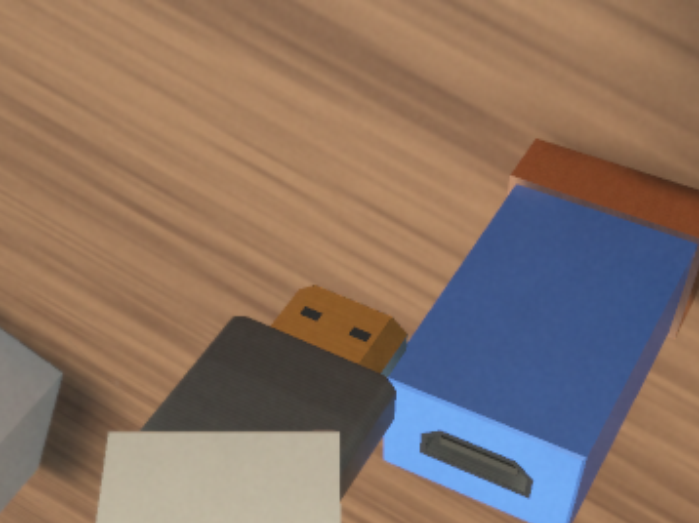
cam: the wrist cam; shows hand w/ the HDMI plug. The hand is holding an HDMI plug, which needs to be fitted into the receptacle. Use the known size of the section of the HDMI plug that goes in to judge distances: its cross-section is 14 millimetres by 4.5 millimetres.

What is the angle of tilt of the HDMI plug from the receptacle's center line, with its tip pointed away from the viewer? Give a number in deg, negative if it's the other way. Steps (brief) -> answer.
Tip at (353, 312)
10 mm back along its center line: (309, 372)
If it were straight, that would be at (309, 372)
The difference has a component of 0.0 px away from the viewer
At about 5.07 px/mm, that's 0.0 / 5.07 = 0.0 mm
Its tail end leans asin(0.0 / 10) = 0° that way
=> 0
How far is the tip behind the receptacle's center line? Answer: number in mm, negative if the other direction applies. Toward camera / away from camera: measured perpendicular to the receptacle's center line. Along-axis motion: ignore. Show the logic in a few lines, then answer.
Tip at (353, 312), receptacle at (475, 460)
Gap along the axis ≈ 6.1 mm
Pushed straight in, it lands at (378, 278)
Its miss has a component of 99.4 px toward the viewer
Scale that way ≈ 4.8 px/mm
Offset = 99.4 / 4.8 = 20.7 mm
=> -20.7
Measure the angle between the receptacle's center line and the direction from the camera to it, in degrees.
56°
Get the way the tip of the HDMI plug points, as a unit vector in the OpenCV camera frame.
[0.48, -0.72, 0.50]
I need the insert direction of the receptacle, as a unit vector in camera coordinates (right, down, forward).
[0.48, -0.72, 0.50]
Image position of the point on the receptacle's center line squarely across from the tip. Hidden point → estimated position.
(455, 494)
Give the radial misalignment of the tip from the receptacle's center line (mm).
30.5 mm
